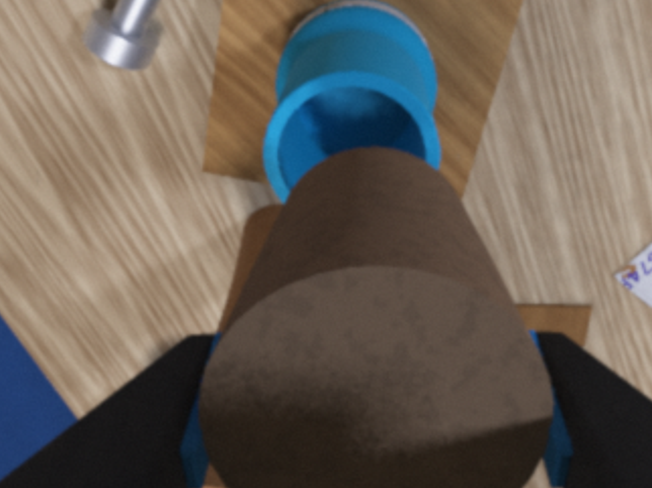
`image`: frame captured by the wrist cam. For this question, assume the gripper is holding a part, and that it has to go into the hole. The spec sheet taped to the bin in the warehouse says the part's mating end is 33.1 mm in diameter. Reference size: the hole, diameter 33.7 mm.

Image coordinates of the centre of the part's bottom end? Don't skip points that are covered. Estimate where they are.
(372, 236)
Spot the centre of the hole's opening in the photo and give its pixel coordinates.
(351, 158)
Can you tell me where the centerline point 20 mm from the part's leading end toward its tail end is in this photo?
(373, 304)
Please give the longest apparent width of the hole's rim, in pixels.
148
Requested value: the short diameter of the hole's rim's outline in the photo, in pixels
136
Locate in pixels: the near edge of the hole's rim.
(353, 86)
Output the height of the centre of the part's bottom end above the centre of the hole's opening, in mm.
44.0
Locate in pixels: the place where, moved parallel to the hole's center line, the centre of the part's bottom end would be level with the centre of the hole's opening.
(371, 137)
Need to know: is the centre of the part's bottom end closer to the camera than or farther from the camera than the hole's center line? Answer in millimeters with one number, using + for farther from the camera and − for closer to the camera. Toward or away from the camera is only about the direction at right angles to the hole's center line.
-5.0
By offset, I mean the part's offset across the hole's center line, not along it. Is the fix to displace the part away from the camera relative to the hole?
Yes
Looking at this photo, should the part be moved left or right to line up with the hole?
It should be moved left.
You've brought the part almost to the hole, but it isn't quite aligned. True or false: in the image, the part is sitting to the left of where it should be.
False
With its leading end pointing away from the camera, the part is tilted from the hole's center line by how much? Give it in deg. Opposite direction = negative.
4
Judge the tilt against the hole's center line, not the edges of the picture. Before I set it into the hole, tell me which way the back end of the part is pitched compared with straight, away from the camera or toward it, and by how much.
Toward the camera by 4°
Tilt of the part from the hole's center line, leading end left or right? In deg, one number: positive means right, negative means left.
0
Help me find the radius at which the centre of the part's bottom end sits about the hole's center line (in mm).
6.7
